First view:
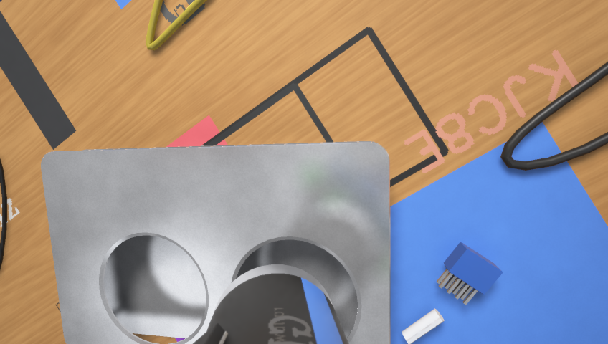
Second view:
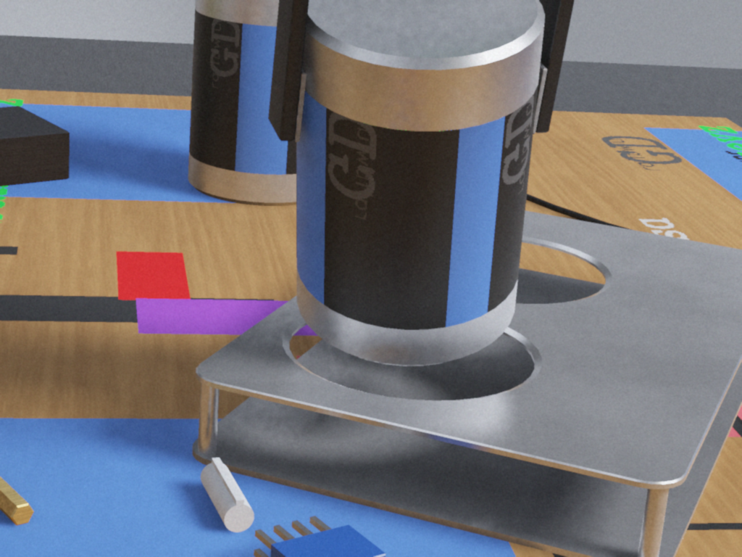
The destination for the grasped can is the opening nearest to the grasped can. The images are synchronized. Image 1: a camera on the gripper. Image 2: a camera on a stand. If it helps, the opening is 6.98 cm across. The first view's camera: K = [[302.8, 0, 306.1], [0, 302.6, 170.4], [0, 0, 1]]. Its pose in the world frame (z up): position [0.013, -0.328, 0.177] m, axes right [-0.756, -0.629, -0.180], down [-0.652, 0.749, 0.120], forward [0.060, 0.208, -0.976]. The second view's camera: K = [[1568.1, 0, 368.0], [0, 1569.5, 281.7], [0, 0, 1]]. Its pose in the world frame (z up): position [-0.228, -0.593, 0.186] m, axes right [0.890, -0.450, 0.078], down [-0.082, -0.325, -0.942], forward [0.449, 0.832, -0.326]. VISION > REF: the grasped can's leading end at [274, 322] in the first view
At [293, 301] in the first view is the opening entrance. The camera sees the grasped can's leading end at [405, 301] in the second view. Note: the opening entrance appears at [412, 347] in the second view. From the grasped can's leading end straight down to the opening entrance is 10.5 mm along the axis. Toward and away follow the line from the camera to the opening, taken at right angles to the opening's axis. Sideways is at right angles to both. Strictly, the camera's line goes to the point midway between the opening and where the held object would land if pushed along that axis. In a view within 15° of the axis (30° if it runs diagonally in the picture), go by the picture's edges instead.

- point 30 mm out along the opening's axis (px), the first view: [278, 337]
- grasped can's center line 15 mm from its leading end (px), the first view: [274, 339]
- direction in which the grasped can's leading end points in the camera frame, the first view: [-0.11, -0.05, 0.99]
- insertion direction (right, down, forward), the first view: [0.18, -0.12, 0.98]
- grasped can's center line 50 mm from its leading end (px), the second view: [413, 152]
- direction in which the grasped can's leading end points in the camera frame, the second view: [-0.03, 0.81, 0.59]
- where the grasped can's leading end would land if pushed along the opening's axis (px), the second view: [402, 335]
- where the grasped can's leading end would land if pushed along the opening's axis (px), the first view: [279, 310]

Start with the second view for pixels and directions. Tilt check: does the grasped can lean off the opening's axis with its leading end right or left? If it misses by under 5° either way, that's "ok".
ok

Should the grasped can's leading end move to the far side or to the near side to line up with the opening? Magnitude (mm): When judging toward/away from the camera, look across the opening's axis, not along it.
near side, 9.2 mm

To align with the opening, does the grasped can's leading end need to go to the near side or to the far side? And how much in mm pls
near side, 9.2 mm

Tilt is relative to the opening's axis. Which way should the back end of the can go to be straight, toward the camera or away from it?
Away from the camera, by 17°.

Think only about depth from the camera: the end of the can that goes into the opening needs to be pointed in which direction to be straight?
Toward the camera
